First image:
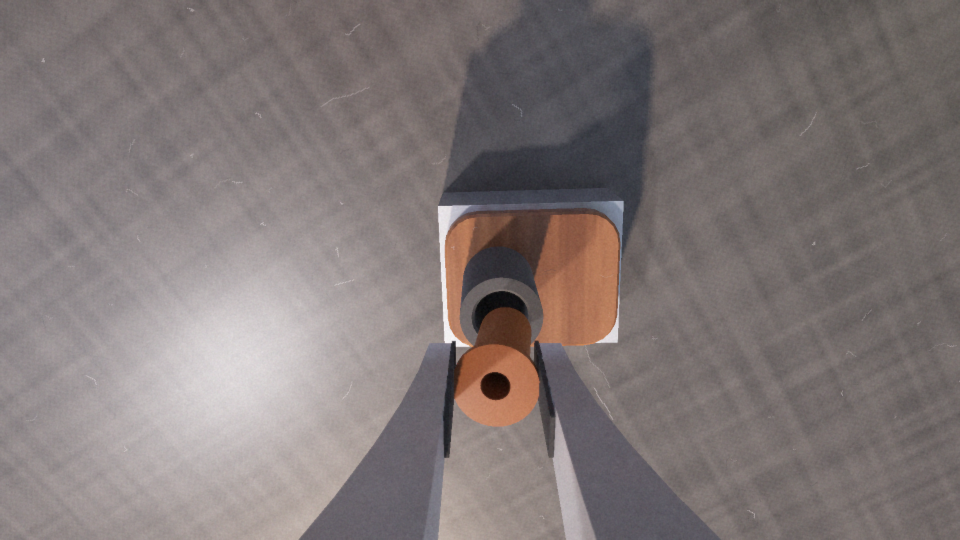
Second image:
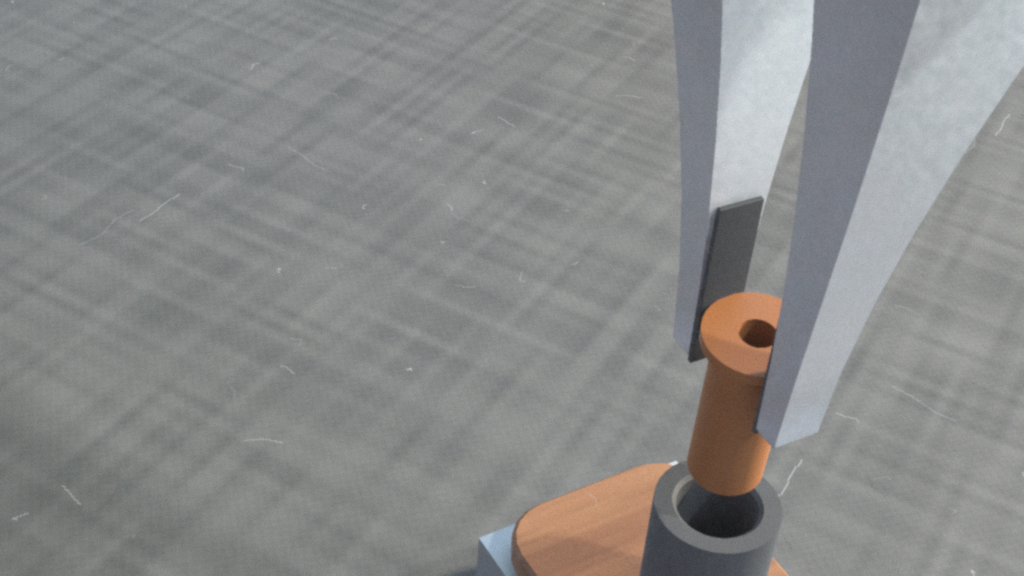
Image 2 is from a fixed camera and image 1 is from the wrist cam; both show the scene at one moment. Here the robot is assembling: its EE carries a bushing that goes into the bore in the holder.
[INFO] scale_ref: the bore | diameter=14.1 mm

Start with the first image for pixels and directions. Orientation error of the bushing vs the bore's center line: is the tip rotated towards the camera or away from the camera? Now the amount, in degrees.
5° away

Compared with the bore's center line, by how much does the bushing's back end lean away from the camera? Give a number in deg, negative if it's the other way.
-5

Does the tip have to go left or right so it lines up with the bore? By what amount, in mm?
0.7 mm left

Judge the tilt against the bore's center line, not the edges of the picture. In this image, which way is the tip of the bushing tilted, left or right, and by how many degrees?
Right, 6 degrees

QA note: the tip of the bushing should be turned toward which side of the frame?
Left

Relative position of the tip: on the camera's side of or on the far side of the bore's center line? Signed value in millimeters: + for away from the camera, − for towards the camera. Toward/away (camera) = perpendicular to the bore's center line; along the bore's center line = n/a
+0.4
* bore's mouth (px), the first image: (501, 317)
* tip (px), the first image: (505, 331)
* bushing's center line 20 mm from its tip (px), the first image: (499, 362)
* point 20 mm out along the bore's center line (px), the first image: (504, 350)
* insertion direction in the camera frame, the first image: [0.00, -0.29, 0.96]
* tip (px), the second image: (725, 464)
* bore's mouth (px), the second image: (718, 503)
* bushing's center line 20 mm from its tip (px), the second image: (744, 386)
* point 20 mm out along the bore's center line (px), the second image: (736, 418)
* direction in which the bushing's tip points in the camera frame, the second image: [-0.04, 0.70, 0.72]
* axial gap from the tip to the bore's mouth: 8.6 mm
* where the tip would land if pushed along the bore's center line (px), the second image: (717, 499)
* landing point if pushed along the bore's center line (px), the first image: (504, 318)
